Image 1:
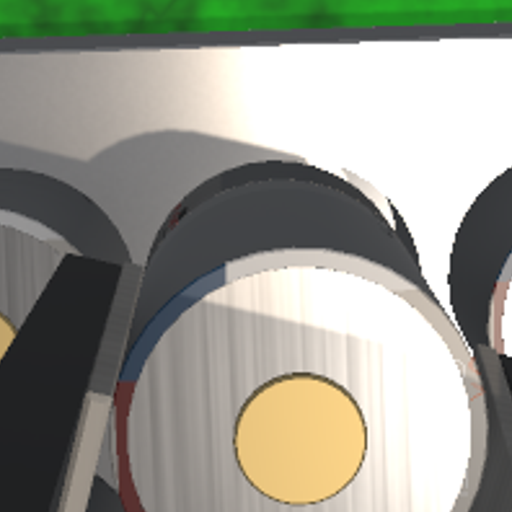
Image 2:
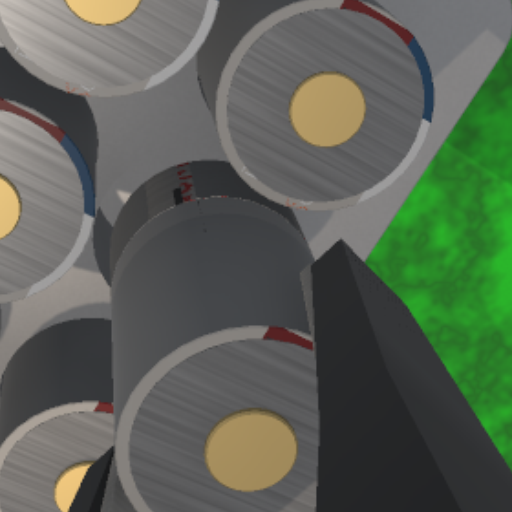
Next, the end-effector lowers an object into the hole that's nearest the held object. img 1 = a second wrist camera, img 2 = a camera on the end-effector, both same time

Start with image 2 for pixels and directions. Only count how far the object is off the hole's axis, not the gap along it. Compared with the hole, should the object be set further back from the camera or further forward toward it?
Further back

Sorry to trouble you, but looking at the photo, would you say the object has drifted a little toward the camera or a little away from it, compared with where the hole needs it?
toward

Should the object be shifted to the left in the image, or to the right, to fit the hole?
It should be shifted to the left.

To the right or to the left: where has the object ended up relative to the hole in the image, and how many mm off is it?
To the right, 2.8 mm
